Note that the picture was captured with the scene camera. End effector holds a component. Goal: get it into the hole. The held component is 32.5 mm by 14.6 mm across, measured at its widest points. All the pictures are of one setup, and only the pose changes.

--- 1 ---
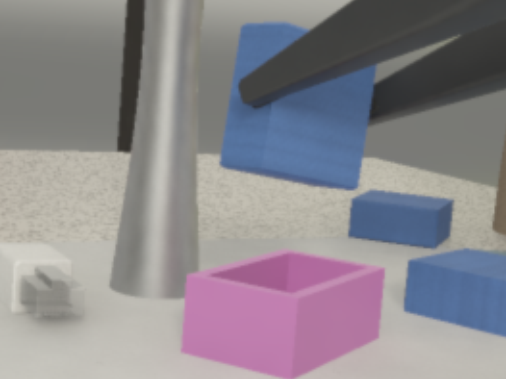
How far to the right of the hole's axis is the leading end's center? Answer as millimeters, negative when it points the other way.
-2

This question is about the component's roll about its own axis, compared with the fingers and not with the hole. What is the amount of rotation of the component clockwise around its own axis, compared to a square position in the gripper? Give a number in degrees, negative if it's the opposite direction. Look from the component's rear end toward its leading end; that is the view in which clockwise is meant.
18

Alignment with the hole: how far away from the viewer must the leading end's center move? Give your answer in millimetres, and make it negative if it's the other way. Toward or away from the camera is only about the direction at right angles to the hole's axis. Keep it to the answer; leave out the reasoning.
-6

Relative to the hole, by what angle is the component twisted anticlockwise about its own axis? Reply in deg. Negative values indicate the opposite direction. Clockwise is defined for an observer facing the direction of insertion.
-18

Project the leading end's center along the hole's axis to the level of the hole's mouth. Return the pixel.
[282, 265]

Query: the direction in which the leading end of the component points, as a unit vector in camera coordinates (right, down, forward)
[-0.16, 0.99, -0.05]

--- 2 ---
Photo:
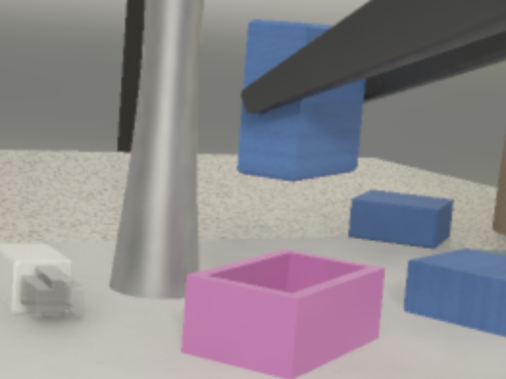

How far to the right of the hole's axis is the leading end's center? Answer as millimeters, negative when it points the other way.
0

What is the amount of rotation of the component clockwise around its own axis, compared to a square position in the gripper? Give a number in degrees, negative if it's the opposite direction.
0

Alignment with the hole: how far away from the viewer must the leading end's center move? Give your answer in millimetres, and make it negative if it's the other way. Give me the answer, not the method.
0

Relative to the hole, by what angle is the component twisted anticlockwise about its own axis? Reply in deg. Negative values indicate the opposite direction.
0

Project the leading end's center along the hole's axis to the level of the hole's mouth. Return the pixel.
[290, 271]

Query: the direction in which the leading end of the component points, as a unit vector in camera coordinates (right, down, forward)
[-0.08, 0.99, 0.12]

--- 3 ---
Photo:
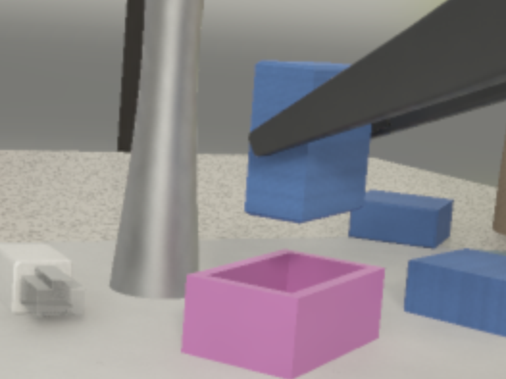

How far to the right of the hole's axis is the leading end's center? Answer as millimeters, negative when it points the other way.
2

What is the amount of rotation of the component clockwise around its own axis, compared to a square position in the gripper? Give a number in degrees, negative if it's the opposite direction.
0

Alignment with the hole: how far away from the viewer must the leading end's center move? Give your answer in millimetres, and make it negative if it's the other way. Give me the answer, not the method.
1

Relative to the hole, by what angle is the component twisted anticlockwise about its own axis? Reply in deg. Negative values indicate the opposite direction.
0

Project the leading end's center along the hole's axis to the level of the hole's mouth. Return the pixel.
[300, 273]

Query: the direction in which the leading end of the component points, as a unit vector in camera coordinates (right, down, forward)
[-0.07, 0.99, 0.12]
